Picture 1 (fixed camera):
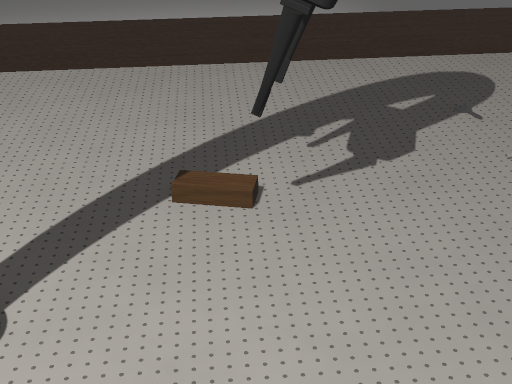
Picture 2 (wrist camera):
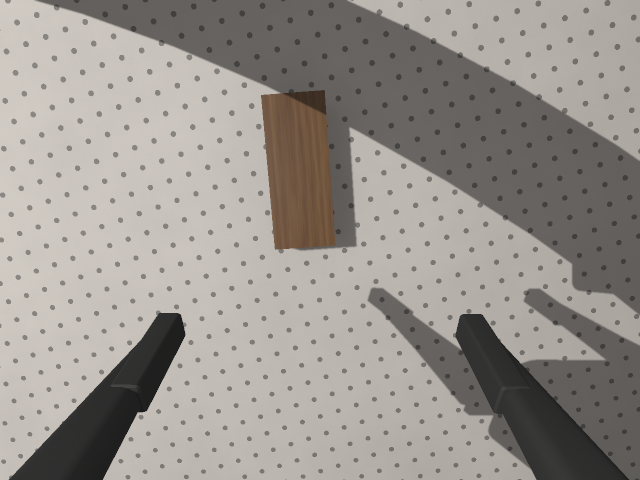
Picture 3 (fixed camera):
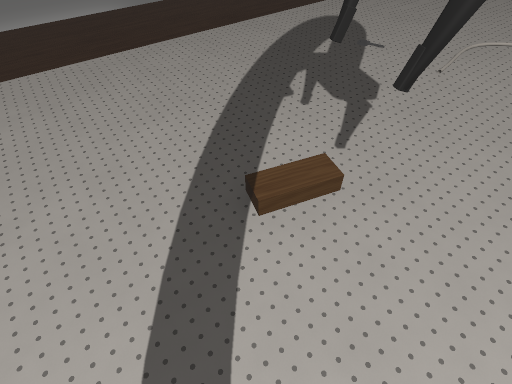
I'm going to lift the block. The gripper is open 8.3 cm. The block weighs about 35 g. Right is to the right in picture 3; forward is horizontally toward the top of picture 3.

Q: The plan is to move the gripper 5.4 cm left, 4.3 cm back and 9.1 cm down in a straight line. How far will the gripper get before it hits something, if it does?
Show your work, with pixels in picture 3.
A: Path of the gripper's tip: (363, 61) to (288, 187)
Height above the table: 11.1 cm to 2.0 cm
Nothing is in the way.
Answer: All the way
